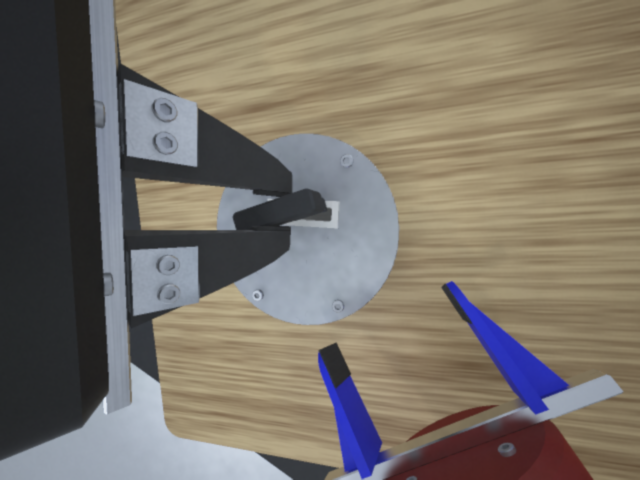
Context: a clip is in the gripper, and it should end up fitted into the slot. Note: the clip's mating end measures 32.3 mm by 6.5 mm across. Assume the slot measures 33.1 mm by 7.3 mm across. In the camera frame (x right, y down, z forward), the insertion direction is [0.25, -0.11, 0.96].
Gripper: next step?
Turn the clip 19° clockwise, as seen from its tail end. Then slide it straight in.
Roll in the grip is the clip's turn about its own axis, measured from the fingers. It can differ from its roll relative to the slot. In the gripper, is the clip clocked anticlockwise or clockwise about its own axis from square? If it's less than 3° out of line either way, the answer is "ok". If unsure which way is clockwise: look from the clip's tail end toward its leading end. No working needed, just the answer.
anticlockwise
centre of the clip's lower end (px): (300, 213)
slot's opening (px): (301, 213)
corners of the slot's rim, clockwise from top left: (272, 204), (332, 207), (331, 221), (272, 218)
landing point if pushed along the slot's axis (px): (301, 213)
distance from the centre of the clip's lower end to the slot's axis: 0.0 mm
